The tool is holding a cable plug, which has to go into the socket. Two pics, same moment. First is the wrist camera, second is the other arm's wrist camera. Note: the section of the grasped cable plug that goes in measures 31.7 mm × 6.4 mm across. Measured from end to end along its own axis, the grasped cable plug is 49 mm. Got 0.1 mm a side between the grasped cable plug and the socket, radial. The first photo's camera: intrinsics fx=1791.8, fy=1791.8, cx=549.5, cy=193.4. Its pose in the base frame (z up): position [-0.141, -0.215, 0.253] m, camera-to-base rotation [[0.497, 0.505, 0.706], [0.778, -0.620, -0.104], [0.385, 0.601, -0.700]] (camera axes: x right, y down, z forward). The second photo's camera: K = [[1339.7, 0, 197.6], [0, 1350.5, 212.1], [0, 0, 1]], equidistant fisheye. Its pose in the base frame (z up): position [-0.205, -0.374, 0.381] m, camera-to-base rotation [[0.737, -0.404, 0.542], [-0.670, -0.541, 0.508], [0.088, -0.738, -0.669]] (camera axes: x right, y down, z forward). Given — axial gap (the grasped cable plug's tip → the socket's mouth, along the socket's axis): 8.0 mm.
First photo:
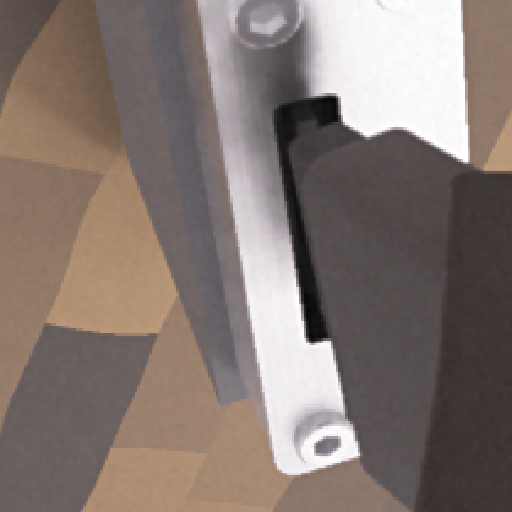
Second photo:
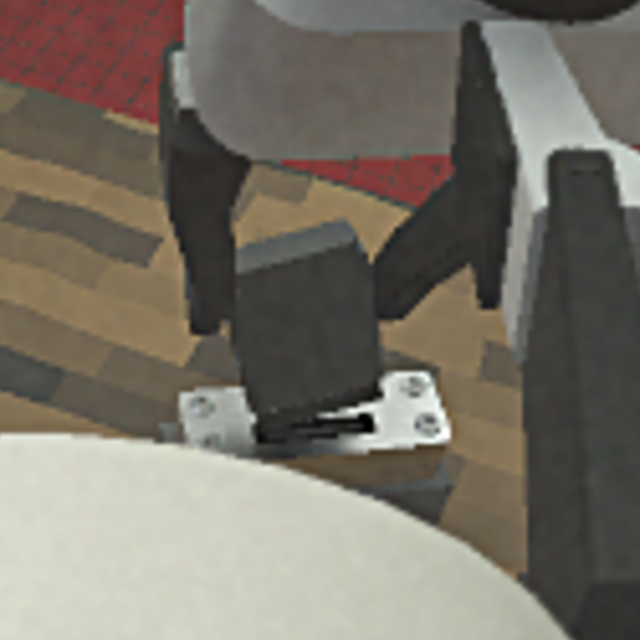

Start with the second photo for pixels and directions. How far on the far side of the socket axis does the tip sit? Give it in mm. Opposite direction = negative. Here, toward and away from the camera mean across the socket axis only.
0
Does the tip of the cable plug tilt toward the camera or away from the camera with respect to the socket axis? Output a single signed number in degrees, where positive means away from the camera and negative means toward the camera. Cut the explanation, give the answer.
-6.4
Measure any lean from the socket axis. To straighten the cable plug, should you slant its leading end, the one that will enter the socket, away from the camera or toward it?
away
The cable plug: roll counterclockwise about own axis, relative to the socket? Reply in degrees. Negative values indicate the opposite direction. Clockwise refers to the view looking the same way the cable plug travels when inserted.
-0.6
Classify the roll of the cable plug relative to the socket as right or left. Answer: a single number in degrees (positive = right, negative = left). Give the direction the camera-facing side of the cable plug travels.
-0.6
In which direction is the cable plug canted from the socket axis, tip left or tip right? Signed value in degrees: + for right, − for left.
+18.9
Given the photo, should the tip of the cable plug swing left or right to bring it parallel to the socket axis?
left
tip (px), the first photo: (346, 276)
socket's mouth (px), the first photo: (321, 225)
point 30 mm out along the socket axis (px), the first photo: (422, 435)
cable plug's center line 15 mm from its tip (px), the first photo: (427, 335)
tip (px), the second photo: (320, 408)
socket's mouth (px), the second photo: (315, 429)
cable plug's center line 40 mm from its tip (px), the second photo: (293, 277)
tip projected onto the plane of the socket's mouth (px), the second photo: (315, 429)
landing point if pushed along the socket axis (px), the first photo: (321, 225)
